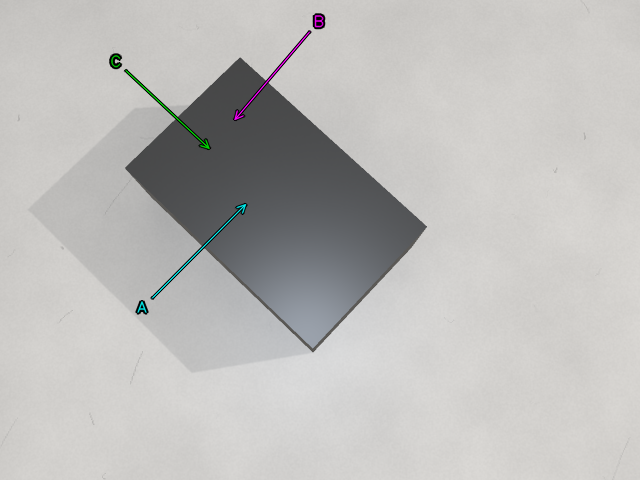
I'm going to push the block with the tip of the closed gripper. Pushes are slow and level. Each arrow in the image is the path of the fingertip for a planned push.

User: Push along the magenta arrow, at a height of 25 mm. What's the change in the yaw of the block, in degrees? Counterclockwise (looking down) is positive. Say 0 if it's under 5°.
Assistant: 20
